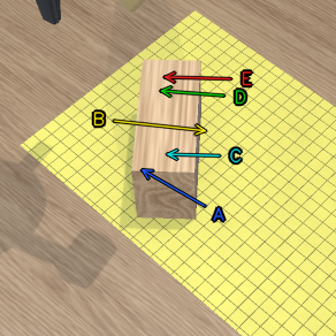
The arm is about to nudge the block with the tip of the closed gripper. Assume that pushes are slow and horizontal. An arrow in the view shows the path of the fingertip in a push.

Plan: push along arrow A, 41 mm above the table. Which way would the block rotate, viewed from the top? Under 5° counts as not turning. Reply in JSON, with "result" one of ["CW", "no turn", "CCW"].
{"result": "CW"}
